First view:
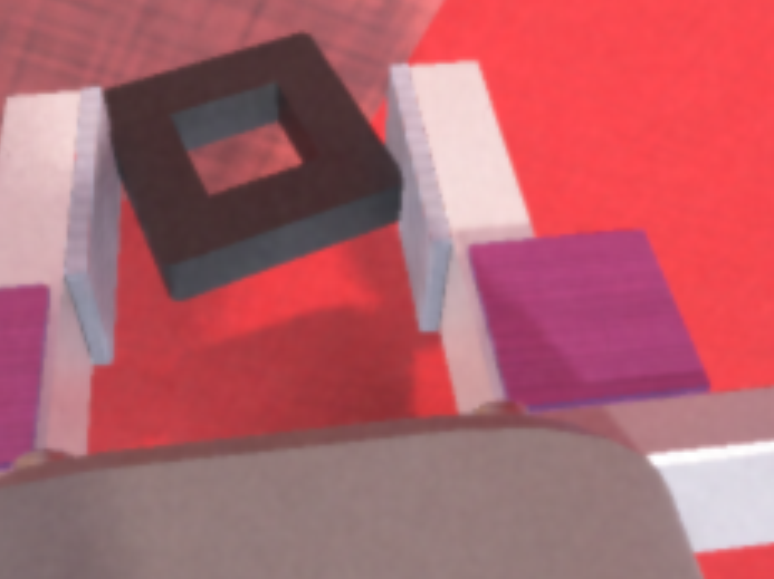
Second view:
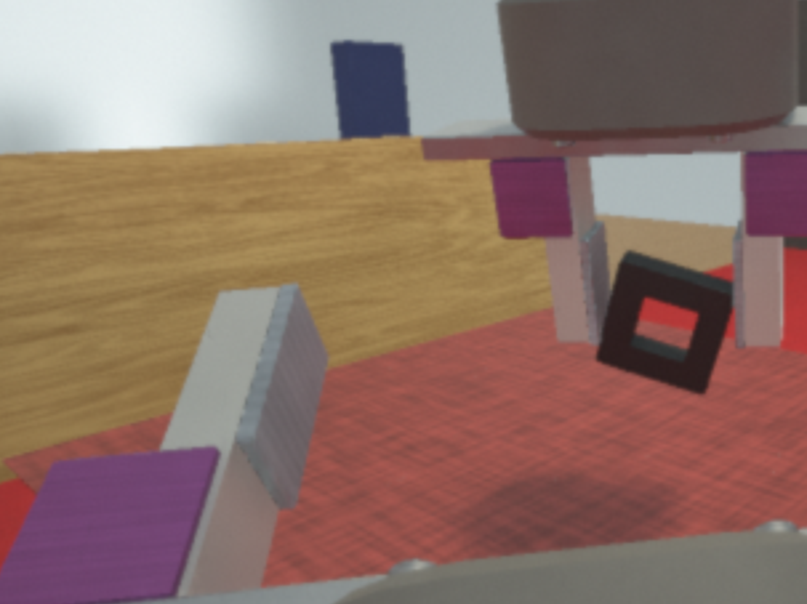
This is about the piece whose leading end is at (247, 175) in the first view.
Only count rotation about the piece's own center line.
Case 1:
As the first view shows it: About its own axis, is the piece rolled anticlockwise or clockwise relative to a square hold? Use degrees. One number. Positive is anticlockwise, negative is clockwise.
18

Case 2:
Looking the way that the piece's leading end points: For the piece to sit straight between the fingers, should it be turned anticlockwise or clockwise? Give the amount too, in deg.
18 degrees clockwise

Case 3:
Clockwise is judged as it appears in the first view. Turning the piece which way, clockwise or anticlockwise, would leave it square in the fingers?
clockwise

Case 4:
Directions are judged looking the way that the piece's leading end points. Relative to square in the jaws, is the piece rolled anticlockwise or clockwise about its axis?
anticlockwise
